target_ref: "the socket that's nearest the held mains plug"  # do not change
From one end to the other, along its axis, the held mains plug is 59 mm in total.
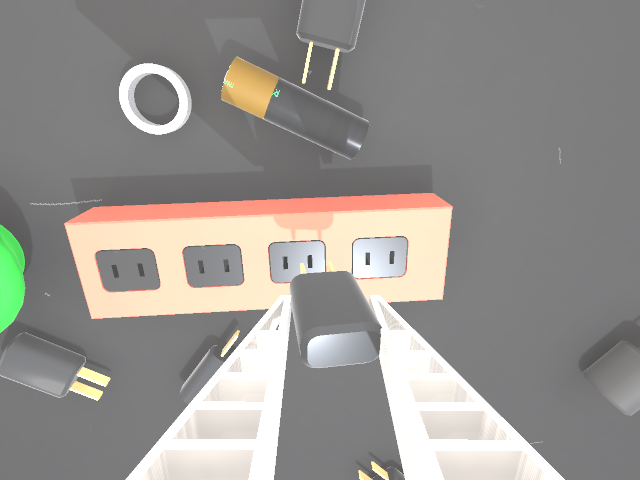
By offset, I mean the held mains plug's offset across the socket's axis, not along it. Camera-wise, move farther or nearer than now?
Farther

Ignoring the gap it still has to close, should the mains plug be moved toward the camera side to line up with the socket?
No

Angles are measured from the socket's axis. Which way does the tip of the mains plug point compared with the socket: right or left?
Left

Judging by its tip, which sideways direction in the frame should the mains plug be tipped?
Right

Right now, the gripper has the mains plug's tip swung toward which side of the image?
Left

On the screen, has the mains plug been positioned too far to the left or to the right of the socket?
It has been positioned too far to the right.
